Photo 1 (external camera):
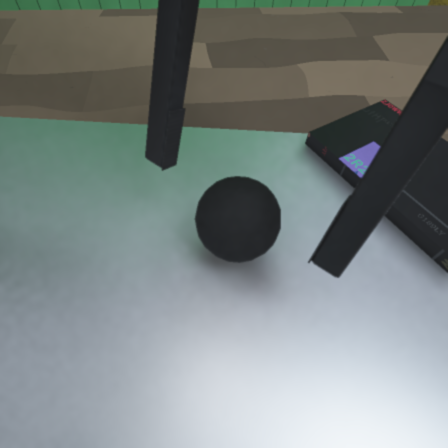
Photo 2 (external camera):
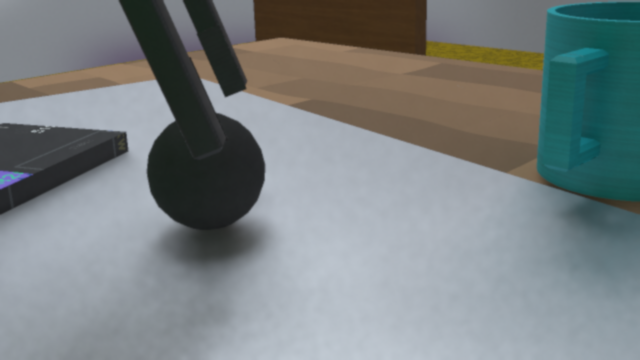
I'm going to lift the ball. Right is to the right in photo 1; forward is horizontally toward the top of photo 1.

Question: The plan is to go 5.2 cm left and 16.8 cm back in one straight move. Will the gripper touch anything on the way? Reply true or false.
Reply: true
